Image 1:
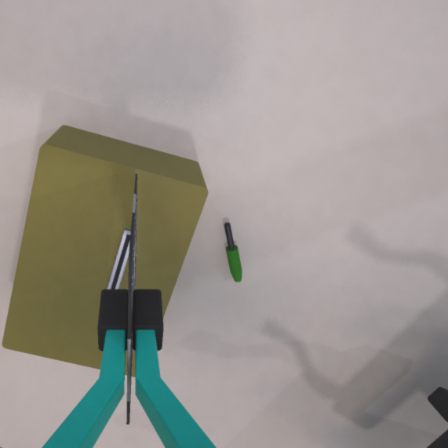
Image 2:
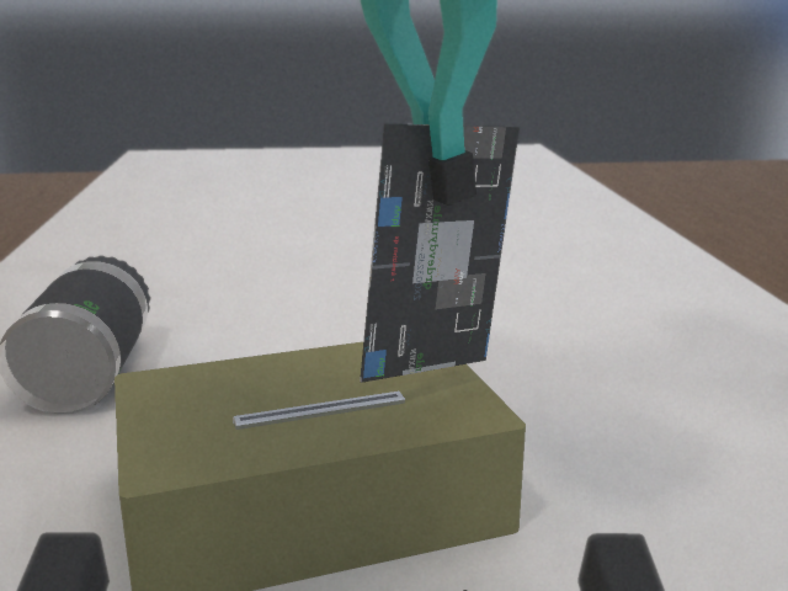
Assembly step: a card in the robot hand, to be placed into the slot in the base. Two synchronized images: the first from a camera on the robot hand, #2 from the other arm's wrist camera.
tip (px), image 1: (135, 226)
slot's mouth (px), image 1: (116, 278)
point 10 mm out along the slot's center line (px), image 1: (114, 289)
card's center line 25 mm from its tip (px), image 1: (134, 248)
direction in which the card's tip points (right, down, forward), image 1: [-0.02, -0.25, 0.97]
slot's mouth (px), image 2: (321, 406)
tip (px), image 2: (425, 370)
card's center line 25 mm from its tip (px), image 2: (434, 304)
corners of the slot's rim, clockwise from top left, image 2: (239, 417), (396, 393), (398, 396), (240, 421)
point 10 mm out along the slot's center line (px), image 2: (320, 380)
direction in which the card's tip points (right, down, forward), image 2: [-0.10, 0.95, 0.31]
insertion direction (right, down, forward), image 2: [0.00, 0.94, 0.34]
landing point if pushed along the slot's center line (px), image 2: (425, 392)
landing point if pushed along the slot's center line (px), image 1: (136, 218)

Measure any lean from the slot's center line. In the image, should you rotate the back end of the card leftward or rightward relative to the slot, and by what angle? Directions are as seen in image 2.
Leftward, 6°

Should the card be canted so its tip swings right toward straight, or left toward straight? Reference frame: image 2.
Right

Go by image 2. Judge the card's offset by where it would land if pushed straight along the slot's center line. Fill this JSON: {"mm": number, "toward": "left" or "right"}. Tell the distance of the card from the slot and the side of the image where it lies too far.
{"mm": 36.6, "toward": "right"}

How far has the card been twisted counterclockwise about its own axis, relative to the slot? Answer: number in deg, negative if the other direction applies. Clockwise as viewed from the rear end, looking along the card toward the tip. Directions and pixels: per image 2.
14

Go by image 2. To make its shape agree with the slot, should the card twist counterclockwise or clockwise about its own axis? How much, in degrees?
14 degrees clockwise

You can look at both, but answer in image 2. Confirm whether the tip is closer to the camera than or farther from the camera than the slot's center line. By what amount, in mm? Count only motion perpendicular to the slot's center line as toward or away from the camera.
10.0 mm farther

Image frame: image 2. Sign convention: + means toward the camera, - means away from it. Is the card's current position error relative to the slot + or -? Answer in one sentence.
The error is -.

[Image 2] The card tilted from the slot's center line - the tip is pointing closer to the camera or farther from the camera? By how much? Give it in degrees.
2 degrees closer

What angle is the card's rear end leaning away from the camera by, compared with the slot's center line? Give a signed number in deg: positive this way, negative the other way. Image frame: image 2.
2

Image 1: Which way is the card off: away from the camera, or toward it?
toward

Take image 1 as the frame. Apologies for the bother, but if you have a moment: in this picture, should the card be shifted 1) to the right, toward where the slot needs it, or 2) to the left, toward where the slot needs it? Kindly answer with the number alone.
2
